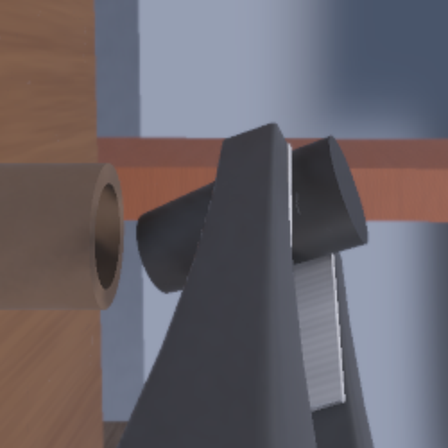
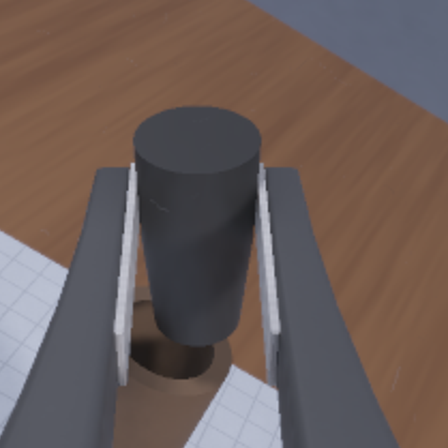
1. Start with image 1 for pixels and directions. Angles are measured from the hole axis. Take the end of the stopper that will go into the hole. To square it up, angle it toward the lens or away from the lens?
Toward the lens
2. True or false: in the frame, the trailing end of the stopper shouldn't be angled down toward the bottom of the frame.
False
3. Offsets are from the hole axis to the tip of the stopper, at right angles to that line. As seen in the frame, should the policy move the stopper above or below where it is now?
Above
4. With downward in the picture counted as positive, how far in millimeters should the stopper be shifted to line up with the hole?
-2.6 mm
